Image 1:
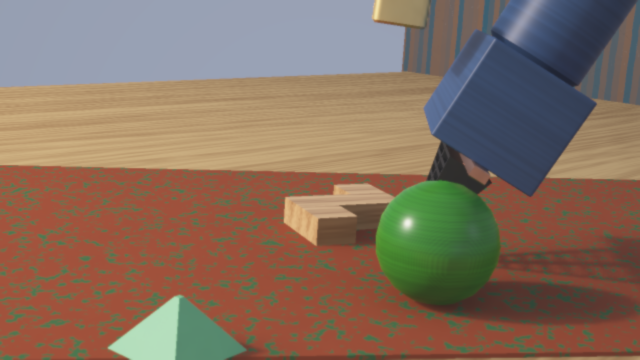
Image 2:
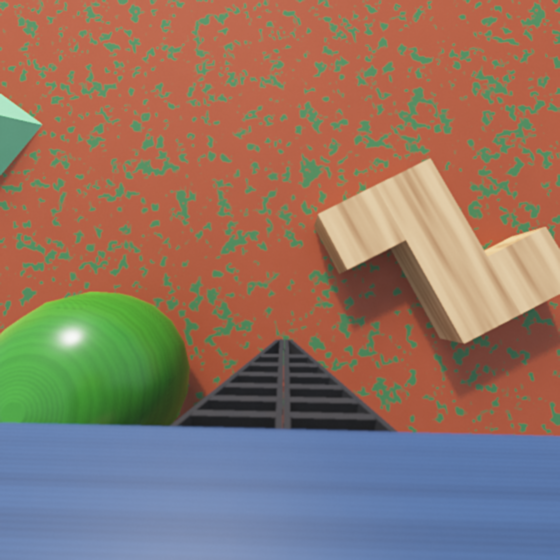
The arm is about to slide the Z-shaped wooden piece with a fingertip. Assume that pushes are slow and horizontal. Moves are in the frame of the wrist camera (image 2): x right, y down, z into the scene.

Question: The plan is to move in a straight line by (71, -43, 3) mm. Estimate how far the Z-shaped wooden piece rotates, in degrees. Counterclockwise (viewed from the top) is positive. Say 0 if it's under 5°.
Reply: 0
